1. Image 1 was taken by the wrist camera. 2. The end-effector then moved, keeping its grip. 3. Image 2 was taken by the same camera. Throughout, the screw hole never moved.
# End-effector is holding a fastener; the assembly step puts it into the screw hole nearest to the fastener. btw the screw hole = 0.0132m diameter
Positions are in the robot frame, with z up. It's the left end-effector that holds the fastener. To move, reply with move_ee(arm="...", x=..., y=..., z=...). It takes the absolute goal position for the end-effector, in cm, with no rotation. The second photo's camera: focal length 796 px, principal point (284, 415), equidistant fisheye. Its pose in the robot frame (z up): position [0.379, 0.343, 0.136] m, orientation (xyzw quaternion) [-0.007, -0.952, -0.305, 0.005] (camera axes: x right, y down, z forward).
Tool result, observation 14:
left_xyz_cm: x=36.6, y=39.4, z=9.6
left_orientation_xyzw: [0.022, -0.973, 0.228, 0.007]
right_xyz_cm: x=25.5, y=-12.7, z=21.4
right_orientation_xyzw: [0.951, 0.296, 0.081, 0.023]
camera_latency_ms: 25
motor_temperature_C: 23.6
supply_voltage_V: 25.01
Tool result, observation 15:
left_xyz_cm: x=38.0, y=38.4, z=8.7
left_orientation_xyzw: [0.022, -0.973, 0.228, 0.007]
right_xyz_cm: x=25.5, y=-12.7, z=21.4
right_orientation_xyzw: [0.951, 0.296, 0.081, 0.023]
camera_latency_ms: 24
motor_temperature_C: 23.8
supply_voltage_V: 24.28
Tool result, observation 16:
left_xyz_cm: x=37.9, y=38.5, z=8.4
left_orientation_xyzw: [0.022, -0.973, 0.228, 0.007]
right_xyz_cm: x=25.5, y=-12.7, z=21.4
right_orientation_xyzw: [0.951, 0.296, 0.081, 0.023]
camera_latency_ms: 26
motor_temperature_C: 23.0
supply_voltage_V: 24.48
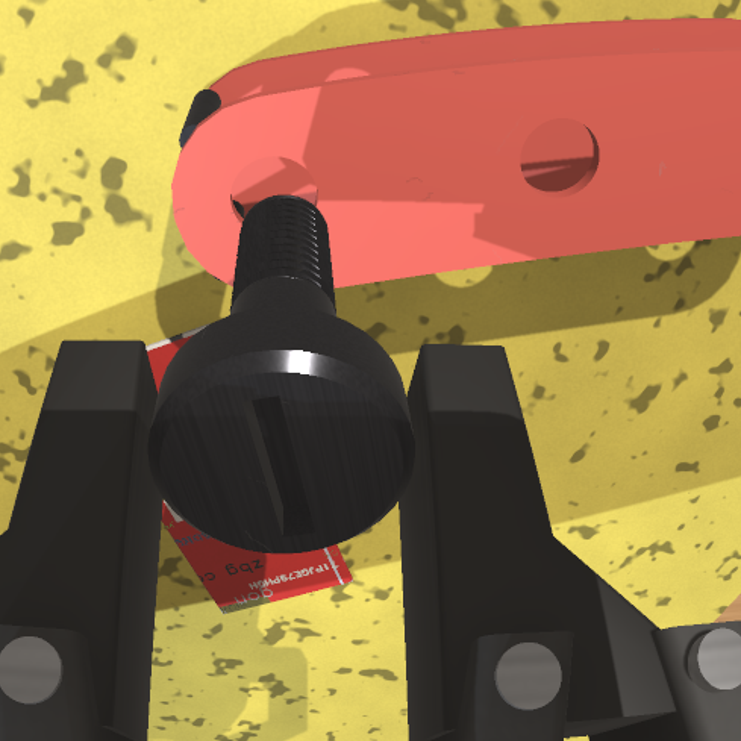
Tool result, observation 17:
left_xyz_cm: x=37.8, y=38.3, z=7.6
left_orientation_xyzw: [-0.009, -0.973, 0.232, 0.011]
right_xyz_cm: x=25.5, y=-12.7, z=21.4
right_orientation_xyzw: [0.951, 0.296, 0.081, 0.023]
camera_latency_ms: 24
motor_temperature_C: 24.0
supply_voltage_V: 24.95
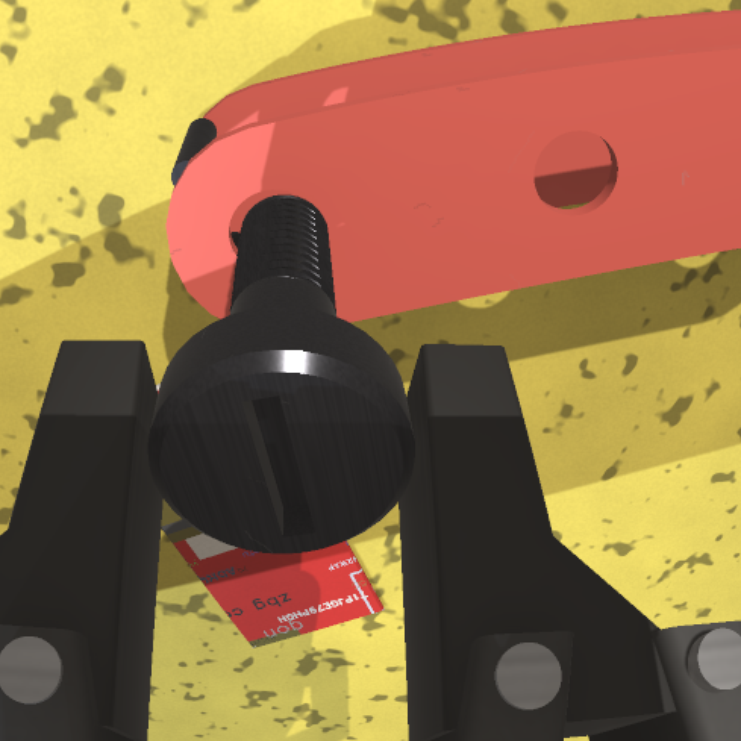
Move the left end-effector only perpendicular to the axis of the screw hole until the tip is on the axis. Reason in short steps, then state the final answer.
Now at x=37.8, y=38.3, z=7.6
Move by x=0.1, y=0.3, z=0.0
x: 37.8 + 0.1 = 37.9
y: 38.3 + 0.3 = 38.6
z: 7.6 + 0.0 = 7.6
So: move_ee(arm="left", x=37.9, y=38.6, z=7.6)
